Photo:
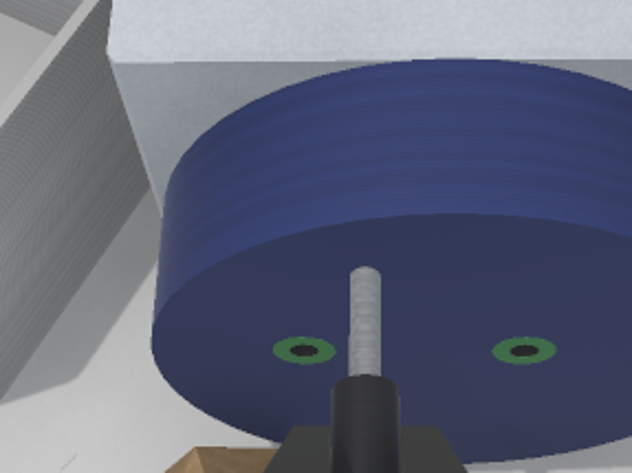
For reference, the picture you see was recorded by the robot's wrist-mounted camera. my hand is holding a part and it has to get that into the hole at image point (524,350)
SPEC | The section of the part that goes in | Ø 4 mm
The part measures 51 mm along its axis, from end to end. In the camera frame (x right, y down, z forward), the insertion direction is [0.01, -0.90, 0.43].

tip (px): (365, 272)
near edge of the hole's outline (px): (525, 344)
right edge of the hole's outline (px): (539, 350)
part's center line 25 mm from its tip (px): (365, 441)
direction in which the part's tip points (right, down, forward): [0.00, -0.85, 0.53]
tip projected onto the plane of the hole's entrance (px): (365, 228)

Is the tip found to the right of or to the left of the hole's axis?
left

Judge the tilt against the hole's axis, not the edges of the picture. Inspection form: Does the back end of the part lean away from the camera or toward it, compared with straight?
The back end leans 6.7° toward the camera.

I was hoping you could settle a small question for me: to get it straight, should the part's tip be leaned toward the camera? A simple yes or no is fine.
Yes

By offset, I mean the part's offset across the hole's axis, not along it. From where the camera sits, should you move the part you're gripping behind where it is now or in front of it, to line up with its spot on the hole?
Behind
